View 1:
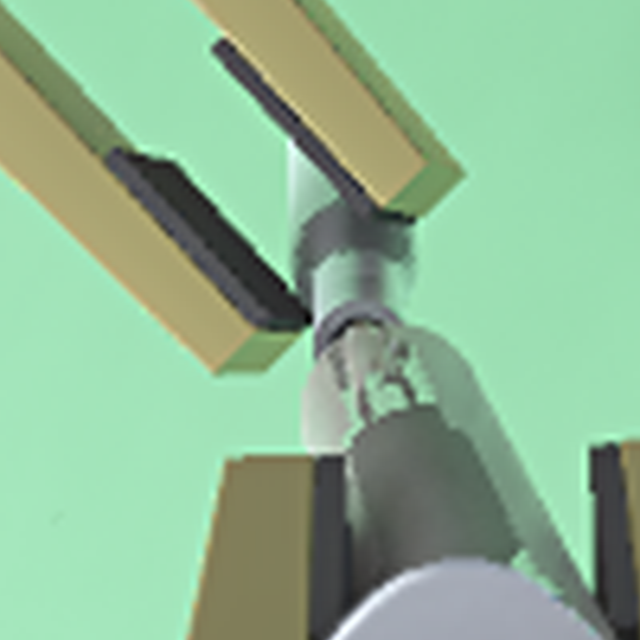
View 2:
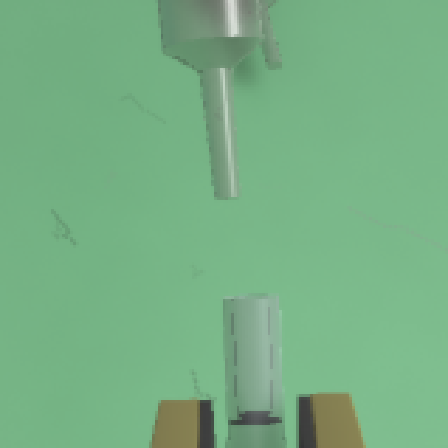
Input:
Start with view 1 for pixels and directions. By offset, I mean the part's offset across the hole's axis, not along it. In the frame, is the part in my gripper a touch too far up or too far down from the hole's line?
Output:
up
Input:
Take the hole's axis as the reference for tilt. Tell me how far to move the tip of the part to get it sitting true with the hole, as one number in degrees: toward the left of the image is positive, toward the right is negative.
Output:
-5°
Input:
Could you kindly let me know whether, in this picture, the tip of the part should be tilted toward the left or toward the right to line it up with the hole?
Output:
The tip should be tilted toward the right.
